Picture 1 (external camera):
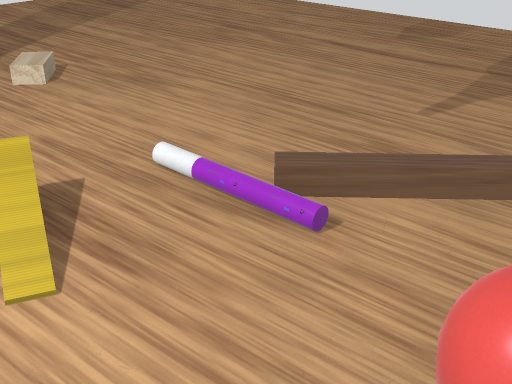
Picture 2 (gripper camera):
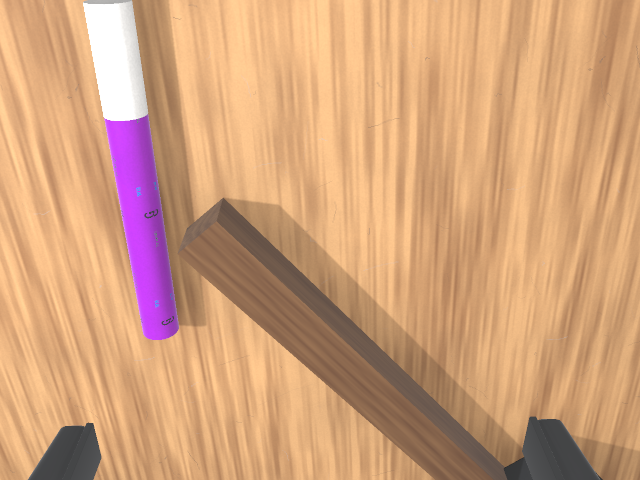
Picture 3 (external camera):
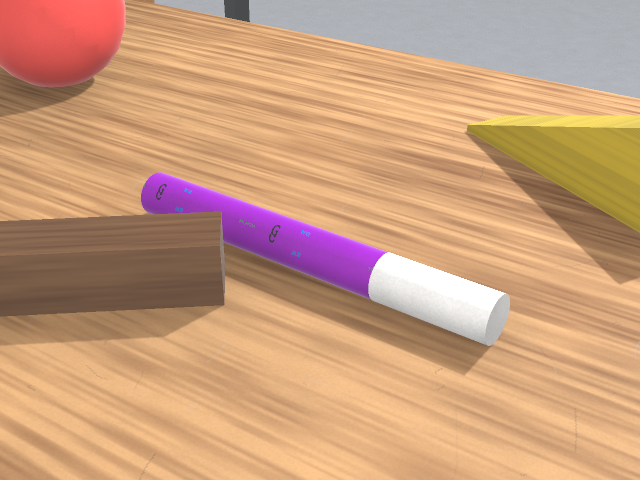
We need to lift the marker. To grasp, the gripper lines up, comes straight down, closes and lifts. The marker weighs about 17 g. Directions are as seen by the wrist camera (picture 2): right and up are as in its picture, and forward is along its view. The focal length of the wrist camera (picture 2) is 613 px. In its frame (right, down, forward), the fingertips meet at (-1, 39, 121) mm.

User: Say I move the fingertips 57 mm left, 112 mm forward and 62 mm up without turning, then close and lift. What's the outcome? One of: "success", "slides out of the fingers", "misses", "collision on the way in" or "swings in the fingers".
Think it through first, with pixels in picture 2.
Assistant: Open fingertips: (54, 180) and (276, 178)
Their height above the table: 18 mm
Way in: clear.
Between the pads: nothing. They close 2 mm short of it.
Answer: misses

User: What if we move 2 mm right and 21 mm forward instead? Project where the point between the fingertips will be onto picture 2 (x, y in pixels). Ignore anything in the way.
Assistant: (322, 407)

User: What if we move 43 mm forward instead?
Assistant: (314, 384)

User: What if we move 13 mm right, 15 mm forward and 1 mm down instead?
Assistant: (372, 420)

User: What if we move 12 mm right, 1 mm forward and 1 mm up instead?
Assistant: (374, 430)

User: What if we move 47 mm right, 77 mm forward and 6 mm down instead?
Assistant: (462, 377)
